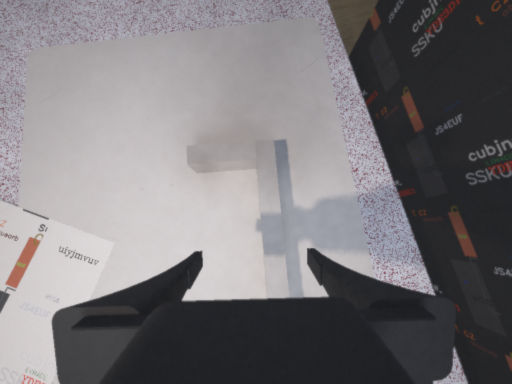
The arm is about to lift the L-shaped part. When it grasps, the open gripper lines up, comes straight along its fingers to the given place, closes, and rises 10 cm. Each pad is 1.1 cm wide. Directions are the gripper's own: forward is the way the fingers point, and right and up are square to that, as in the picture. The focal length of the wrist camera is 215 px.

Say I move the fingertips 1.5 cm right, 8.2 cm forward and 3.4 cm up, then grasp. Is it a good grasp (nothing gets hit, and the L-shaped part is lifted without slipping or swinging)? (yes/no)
yes
